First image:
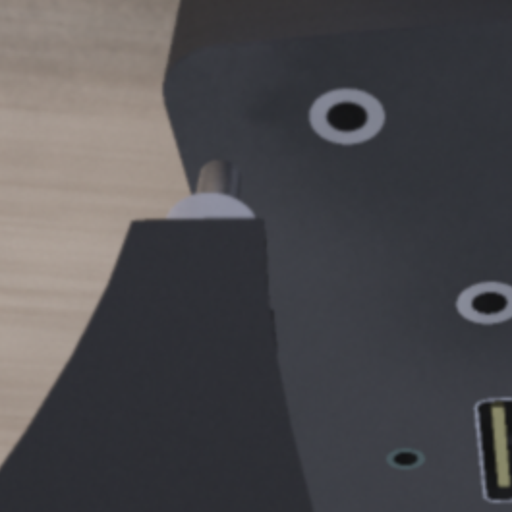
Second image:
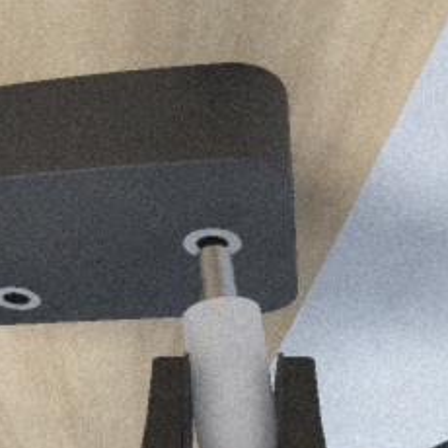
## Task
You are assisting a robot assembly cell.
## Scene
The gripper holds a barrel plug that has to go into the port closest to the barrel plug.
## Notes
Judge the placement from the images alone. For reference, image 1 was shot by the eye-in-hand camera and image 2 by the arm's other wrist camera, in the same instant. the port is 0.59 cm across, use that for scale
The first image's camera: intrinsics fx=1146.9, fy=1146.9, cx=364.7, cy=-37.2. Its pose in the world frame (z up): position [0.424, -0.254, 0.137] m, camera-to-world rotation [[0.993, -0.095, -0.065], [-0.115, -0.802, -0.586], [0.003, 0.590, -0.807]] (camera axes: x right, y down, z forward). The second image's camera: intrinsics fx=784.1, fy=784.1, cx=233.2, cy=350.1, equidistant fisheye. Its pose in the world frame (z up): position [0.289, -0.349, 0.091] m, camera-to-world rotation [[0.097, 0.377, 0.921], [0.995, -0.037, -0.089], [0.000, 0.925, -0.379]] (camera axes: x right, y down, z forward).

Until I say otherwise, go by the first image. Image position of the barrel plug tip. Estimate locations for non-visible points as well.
(222, 172)

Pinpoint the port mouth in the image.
(347, 116)

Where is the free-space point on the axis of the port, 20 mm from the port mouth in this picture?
(345, 228)

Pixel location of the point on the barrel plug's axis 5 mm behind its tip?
(217, 197)

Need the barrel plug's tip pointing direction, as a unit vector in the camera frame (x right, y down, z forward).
[0.00, -0.48, 0.88]

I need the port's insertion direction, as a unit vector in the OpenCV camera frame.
[0.00, -0.59, 0.81]

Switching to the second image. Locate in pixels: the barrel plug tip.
(212, 250)

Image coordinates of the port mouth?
(212, 243)

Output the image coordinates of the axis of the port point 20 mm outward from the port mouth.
(210, 347)

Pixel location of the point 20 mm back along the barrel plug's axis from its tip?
(229, 371)

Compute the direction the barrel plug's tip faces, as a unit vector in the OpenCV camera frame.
[-0.13, -0.92, 0.38]

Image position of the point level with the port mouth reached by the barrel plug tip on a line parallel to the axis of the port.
(213, 192)

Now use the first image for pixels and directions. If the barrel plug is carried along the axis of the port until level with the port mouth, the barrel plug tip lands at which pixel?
(229, 116)

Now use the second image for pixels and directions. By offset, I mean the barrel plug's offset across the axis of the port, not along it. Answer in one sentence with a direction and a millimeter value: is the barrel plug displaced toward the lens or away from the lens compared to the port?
It is displaced 16.3 mm toward the lens.

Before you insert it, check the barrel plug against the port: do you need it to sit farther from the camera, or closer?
Farther

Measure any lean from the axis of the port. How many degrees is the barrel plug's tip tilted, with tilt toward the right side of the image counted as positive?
-8°

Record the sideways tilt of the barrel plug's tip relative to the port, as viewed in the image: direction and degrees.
Left, 8°
